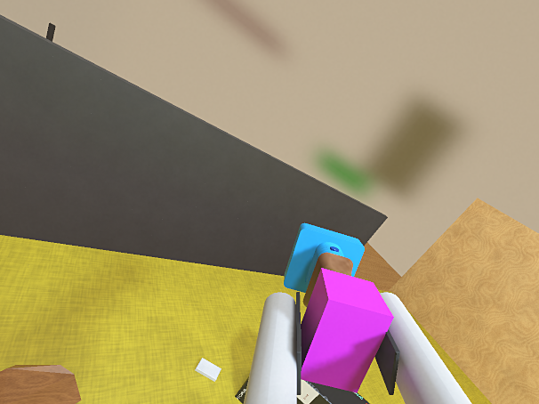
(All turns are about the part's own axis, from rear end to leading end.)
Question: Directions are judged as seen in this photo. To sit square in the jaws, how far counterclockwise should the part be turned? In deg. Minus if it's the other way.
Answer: 17.1

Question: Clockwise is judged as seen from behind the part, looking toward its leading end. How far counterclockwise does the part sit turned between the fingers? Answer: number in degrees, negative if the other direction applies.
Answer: -17.1

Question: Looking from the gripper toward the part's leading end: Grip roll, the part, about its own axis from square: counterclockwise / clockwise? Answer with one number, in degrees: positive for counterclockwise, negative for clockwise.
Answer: -17.1
